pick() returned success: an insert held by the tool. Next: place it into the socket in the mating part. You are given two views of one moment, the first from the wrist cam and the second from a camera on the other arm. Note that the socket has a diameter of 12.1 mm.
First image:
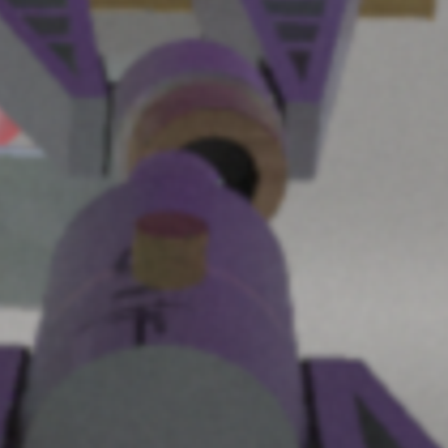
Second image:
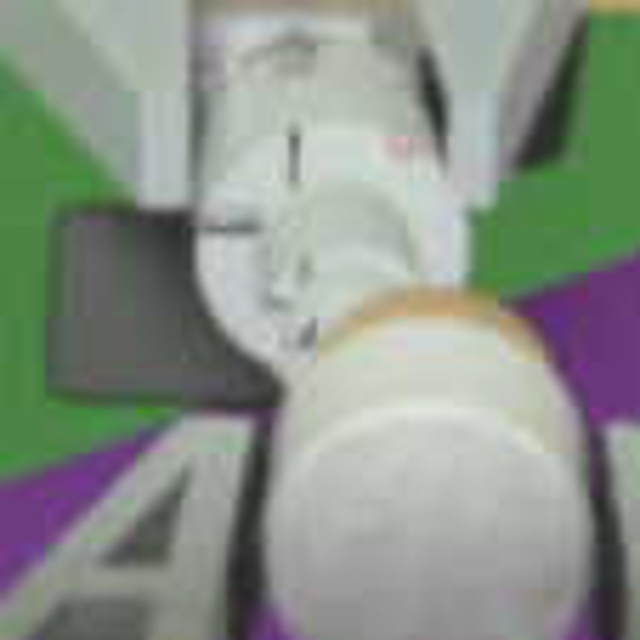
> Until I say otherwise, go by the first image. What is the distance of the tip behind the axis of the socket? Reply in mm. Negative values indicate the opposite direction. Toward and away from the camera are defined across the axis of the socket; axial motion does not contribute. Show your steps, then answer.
Tip at [172, 195], socket at [211, 181]
Gap along the axis ≈ 8.7 mm
Pushed straight in, it lands at [165, 168]
Its miss has a component of 25.7 px toward the viewer
Scale that way ≈ 7.53 px/mm
Offset = 25.7 / 7.53 = 3.4 mm
Answer: -3.4
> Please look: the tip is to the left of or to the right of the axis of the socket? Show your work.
Tip at [172, 195], socket at [211, 181]
Gap along the axis ≈ 8.7 mm
Pushed straight in, it lands at [165, 168]
Its miss has a component of 40.7 px to the left
Scale that way ≈ 8.16 px/mm
Offset = 40.7 / 8.16 = 5.0 mm
Answer: left
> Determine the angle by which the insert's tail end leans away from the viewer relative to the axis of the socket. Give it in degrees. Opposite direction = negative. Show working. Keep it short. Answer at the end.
Tip at [172, 195]
50 mm back along its center line: [164, 398]
If it were straight, that would be at [232, 408]
The difference has a component of 28.3 px toward the viewer
At about 9.82 px/mm, that's 28.3 / 9.82 = 2.9 mm
Its tail end leans asin(2.9 / 50) = 3° that way, so its tip points away from the viewer
Answer: -3
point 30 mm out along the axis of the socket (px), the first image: [247, 286]
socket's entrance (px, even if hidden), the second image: [429, 400]
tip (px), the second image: [357, 368]
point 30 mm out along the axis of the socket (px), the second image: [432, 253]
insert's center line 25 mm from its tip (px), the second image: [334, 256]
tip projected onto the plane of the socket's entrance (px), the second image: [352, 416]
